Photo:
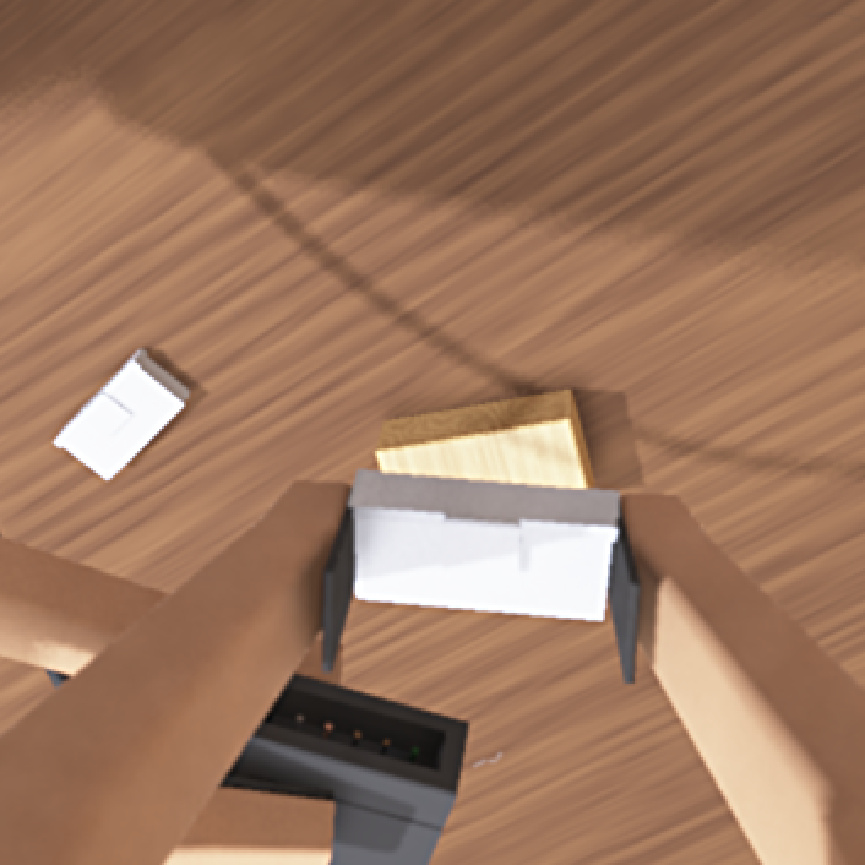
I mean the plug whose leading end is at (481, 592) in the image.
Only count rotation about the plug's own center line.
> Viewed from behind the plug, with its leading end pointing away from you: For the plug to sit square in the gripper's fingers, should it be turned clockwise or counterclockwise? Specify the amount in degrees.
Counterclockwise, 4.1°
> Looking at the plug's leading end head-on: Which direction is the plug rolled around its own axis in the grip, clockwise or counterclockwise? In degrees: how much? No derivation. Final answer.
Counterclockwise, 4.1°
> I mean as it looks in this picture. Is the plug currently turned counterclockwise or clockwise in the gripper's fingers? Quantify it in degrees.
Clockwise, 4.1°
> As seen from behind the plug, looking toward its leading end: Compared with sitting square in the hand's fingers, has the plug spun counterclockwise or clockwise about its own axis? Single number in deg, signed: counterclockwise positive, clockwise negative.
-4.1
